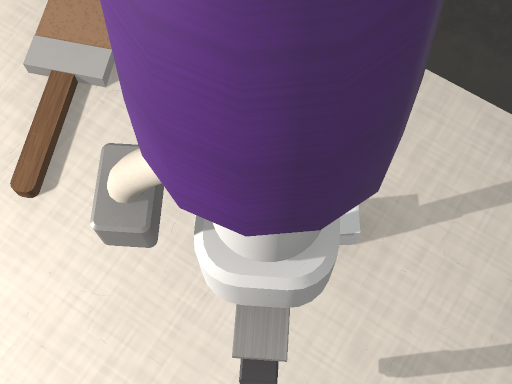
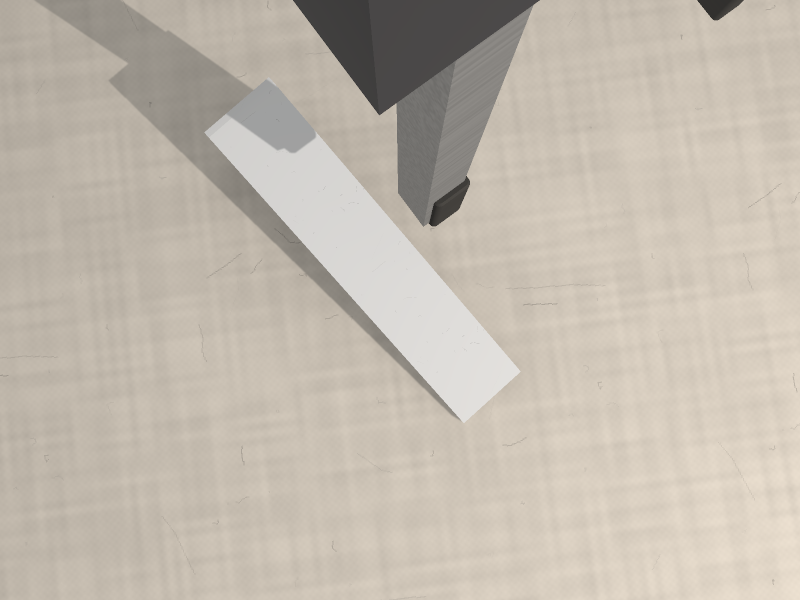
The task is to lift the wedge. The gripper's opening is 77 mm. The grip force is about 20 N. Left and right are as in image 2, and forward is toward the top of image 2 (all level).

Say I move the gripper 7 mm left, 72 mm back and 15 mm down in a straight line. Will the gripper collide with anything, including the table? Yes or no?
No
